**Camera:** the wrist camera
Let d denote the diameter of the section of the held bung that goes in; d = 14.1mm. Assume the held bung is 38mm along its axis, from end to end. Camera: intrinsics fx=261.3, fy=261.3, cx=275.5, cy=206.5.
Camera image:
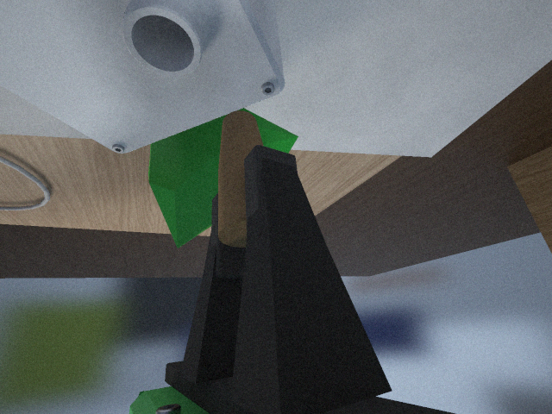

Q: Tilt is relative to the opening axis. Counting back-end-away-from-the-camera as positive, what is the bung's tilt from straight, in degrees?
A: -7 degrees

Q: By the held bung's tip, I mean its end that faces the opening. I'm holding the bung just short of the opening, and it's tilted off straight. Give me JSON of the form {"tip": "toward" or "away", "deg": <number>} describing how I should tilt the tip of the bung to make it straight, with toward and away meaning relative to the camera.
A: {"tip": "toward", "deg": 7}

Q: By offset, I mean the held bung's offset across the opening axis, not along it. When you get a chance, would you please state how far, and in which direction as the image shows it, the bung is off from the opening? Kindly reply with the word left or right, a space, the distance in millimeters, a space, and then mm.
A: right 21 mm

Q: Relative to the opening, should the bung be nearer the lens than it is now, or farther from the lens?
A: Nearer

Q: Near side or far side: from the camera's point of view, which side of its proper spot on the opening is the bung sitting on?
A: Far side
